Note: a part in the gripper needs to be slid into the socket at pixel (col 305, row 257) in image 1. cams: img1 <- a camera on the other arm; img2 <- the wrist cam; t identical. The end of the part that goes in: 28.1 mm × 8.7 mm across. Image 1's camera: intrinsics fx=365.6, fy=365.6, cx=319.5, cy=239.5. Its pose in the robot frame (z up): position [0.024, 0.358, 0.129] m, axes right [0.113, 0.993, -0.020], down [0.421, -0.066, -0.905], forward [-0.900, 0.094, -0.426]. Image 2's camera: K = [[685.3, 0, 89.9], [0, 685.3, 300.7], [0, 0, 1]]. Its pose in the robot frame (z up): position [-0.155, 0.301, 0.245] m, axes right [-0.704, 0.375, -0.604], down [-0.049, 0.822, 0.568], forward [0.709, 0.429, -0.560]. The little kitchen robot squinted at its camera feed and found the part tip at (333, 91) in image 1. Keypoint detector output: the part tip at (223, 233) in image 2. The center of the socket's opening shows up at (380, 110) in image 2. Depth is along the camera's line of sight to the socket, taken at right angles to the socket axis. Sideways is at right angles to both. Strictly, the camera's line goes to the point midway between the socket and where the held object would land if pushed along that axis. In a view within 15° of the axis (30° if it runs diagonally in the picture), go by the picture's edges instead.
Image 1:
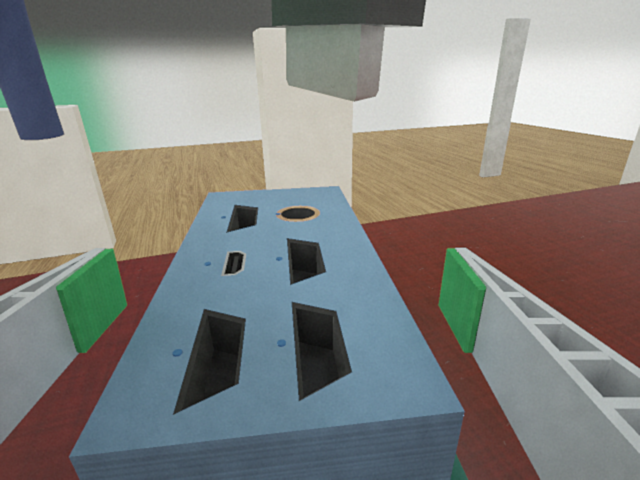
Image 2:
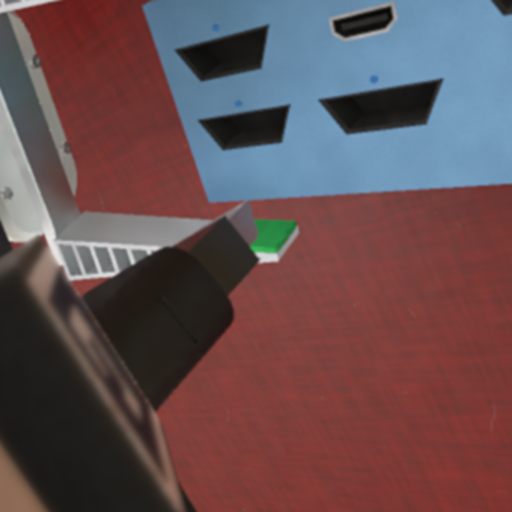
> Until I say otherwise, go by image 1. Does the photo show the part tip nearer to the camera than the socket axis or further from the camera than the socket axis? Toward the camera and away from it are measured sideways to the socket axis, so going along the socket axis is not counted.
nearer

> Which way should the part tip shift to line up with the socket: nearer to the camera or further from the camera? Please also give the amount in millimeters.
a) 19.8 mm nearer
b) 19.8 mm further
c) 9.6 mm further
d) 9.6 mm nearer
b

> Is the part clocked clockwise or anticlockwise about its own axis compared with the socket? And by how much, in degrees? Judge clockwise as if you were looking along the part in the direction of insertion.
anticlockwise, 24 degrees

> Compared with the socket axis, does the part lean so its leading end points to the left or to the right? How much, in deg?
left, 3 degrees

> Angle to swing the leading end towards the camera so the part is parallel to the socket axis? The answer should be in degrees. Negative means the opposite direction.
4

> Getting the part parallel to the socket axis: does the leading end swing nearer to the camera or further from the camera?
nearer
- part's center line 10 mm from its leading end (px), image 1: (336, 38)
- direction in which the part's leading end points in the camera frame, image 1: [-0.03, 0.88, 0.48]
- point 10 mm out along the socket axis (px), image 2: (366, 126)
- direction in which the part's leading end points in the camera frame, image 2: [0.63, -0.60, 0.49]
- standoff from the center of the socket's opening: 50.2 mm
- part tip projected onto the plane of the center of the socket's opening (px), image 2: (311, 142)
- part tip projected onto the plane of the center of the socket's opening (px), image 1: (334, 290)

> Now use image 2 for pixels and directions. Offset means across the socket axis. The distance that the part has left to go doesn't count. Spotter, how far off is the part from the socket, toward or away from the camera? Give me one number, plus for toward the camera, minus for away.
-20.1 mm
